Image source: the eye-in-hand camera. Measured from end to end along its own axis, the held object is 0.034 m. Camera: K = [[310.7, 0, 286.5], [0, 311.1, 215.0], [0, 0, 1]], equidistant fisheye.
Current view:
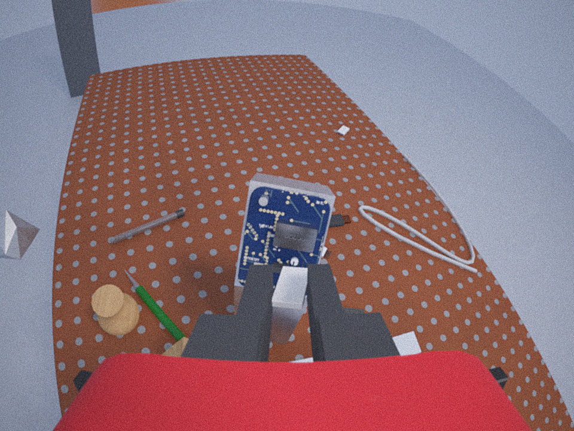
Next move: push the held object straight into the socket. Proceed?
Not yet. Tilt the held object's rear end 11° right and 11° to the near side, pivoting on its tip. Turn it 11° clockwise, as seen from its rear end. Move the held object 1.1 mm left and 4.0 mm to the near side. Then slide it straight in.
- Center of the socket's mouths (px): [295, 238]
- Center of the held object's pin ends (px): [298, 262]
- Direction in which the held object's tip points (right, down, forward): [0.18, -0.43, 0.88]
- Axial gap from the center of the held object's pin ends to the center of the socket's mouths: 28.1 mm
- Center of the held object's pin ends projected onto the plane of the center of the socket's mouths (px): [297, 244]
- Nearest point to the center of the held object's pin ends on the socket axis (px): [296, 255]
